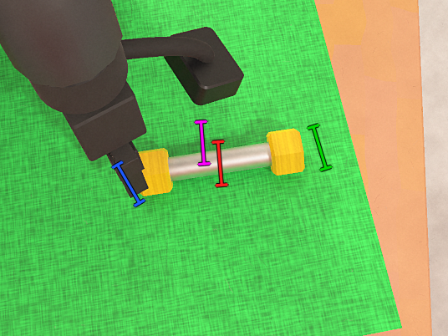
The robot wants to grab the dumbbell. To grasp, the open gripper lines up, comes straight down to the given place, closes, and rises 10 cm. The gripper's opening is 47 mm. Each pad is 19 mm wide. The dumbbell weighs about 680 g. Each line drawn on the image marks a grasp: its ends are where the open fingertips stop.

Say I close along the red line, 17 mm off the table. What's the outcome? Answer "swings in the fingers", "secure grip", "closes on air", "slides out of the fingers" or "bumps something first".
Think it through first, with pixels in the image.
Open fingertips: (218, 141) and (221, 185)
Way in: clear.
The fingers overlap it by 15 mm from their tips.
Width at the pads: 24 mm
Once gripped, the pads press on it head-on.
Weight: about 680 g
Center of mass: (219, 161), 0 mm horizontally from the middle of where it's gripped
The pads can hold that.
Answer: secure grip
